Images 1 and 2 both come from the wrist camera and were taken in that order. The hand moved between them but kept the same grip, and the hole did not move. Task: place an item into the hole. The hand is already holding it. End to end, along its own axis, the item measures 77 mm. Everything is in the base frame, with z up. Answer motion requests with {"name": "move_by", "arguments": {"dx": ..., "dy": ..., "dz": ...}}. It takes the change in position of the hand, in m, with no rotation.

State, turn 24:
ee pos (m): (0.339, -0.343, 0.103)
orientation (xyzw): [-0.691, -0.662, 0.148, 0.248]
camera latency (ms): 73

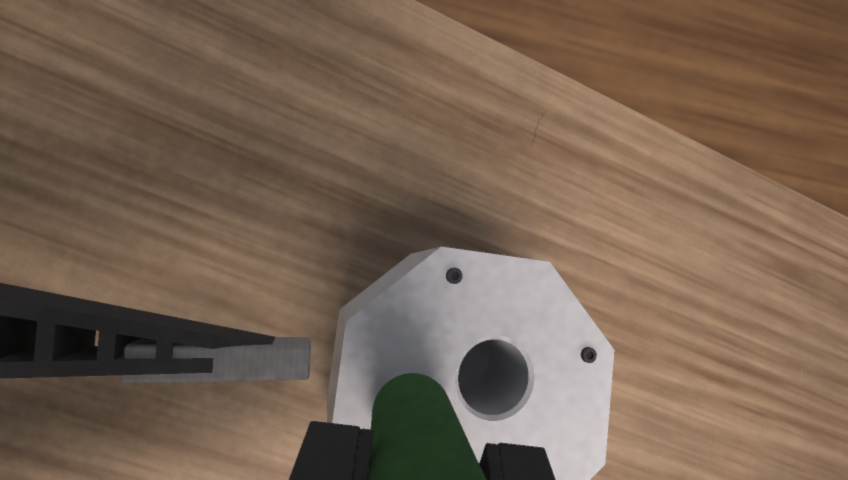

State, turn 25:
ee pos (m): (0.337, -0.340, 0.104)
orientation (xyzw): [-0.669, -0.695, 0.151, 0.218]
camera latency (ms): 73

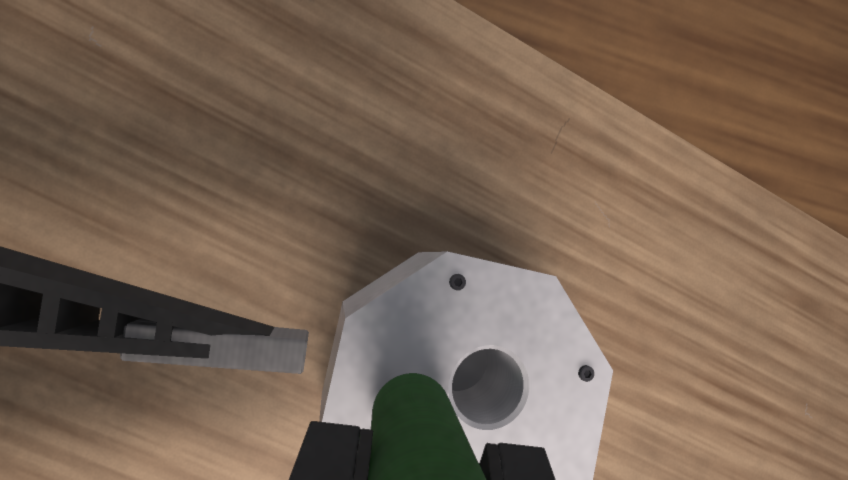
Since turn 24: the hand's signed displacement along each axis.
(-0.002, 0.003, 0.001)
